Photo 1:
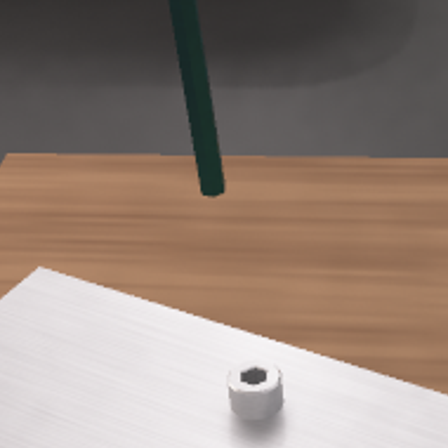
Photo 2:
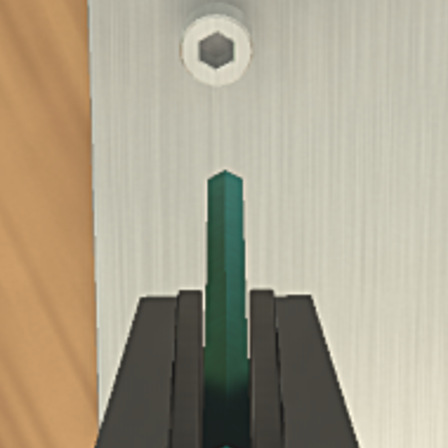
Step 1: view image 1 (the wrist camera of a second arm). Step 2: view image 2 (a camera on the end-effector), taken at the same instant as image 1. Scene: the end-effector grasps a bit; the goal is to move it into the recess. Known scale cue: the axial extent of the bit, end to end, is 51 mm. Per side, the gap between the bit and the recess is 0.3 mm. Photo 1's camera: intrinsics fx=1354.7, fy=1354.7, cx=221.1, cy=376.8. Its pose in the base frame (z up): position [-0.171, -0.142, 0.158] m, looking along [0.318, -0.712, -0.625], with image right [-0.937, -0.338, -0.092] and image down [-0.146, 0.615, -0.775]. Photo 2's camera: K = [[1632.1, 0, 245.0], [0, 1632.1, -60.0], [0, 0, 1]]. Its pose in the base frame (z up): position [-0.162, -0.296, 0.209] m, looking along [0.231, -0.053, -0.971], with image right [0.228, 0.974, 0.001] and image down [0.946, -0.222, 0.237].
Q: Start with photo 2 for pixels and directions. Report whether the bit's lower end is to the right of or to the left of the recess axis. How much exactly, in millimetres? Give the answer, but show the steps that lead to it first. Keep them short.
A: Tip at (225, 187), recess at (216, 51)
Gap along the axis ≈ 37.7 mm
Pushed straight in, it lands at (228, 75)
Its miss has a component of 13.0 px right
Scale that way ≈ 7.75 px/mm
Offset = 13.0 / 7.75 = 1.7 mm
Final answer: right, 1.7 mm

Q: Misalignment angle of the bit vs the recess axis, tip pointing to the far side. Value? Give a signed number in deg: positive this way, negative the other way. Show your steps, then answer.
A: If it were straight, the bit would be seen about 22° from end-on
It's seen about 25° from end-on
Its tail end leans 25 - 22 = 3° to the far side, so its tip points to the near side
Final answer: -3

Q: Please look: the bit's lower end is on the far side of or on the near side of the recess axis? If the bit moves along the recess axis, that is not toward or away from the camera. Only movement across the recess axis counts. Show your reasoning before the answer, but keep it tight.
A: Photo 2: tip at (225, 187), recess at (216, 51)
Photo 1: tip at (213, 191), recess at (254, 375)
Let g be the gap along the axis, d the offset away from photo 2's camera, and s the offset to the right in photo 2
s ≈ 1.7 mm
In photo 2 it looks 14.4 mm out along the axis: 0.3 g + 0.95 d - 0.01 s = 14.4
In photo 1 it looks 29.8 mm out along the axis: 0.78 g + 0.38 d - 0.49 s = 29.8
Solving: g = 37.7 mm, d = 3.3 mm
Final answer: far side
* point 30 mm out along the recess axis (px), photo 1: (240, 232)
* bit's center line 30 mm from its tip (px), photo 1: (184, 13)
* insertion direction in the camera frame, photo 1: [0.09, 0.77, 0.63]
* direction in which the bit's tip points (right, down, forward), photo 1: [0.14, 0.78, 0.61]
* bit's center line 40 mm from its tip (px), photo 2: (226, 392)
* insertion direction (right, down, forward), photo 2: [0.00, -0.24, 0.97]
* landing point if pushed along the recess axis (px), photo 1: (234, 375)

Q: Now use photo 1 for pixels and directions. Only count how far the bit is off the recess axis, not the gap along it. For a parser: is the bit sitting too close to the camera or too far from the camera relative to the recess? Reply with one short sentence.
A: It is too far from the camera.

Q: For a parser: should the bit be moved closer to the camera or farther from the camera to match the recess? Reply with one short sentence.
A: It should be moved closer to the camera.
